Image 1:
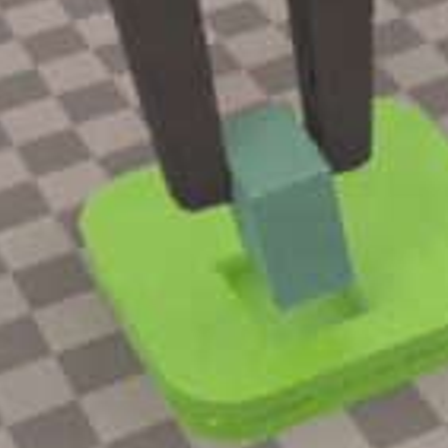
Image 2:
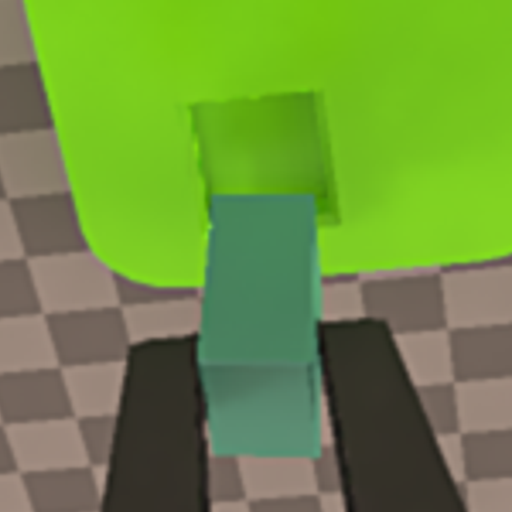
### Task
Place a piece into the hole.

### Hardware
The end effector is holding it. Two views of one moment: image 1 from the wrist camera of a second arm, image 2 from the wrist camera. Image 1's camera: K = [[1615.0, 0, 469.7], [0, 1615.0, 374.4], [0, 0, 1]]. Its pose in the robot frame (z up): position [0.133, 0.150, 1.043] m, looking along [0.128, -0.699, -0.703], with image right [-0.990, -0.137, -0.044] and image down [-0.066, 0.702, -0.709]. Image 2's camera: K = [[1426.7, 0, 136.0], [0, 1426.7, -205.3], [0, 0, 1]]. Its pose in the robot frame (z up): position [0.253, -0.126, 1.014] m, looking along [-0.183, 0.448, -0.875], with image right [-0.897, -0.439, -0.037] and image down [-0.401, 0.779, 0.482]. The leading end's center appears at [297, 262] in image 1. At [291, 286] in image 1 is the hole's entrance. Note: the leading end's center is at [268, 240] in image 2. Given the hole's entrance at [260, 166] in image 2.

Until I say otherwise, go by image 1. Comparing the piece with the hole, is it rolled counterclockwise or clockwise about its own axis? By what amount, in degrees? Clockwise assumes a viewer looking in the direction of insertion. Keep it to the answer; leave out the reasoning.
clockwise, 3 degrees
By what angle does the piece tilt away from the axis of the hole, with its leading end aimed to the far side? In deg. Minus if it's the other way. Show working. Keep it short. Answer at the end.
Leading end at [297, 262]
20 mm back along its center line: [270, 158]
If it were straight, that would be at [279, 149]
The difference has a component of 7.4 px to the near side
At about 4.49 px/mm, that's 7.4 / 4.49 = 1.6 mm
Its back end leans asin(1.6 / 20) = 5° that way, so its leading end points to the far side
Answer: 5
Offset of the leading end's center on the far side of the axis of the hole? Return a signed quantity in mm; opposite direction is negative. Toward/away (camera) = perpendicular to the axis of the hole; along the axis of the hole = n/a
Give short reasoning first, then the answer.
Image 1: leading end at [297, 262], hole at [291, 286]
Image 2: leading end at [268, 240], hole at [260, 166]
Let g be the gap along the axis, d the offset away from image 1's camera, and s the offset to the right in image 1
s ≈ 1.3 mm
In image 1 it looks 3.2 mm out along the axis: 0.76 g + 0.65 d = 3.2
In image 2 it looks 8.3 mm out along the axis: 0.69 g - 0.71 d + 0.16 s = 8.3
Solving: g = 7.6 mm, d = -4.0 mm
Answer: -4.0
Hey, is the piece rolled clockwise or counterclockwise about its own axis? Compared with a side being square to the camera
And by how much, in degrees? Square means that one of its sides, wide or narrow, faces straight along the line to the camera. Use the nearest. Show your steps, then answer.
Across its leading end, its midline runs from [259, 277] to [334, 247]
Square to the camera, that would run from [257, 272] to [336, 252]
So it's rolled about 11° counterclockwise
Answer: counterclockwise, 11 degrees
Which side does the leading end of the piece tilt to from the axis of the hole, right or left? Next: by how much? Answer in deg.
right, 4 degrees
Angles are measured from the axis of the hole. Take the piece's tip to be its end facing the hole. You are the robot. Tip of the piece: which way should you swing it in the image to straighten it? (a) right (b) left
b
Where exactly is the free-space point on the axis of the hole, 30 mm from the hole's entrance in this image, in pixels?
[264, 118]
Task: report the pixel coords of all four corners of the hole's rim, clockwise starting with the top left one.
[219, 265], [311, 232], [365, 307], [270, 343]
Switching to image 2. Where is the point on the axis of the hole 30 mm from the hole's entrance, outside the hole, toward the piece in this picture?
[271, 376]
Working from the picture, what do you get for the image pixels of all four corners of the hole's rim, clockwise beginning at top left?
[186, 110], [314, 97], [331, 220], [210, 231]
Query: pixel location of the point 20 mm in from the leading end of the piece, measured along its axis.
[261, 393]
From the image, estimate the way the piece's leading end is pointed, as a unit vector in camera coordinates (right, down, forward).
[0.11, -0.54, 0.83]
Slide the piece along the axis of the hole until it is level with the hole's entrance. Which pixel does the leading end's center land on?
[265, 192]
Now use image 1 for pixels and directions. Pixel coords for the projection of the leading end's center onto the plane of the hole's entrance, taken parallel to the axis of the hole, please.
[303, 302]
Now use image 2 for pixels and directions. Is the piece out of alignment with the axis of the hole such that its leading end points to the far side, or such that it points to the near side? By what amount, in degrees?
near side, 4 degrees
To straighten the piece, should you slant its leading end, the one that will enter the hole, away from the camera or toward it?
away
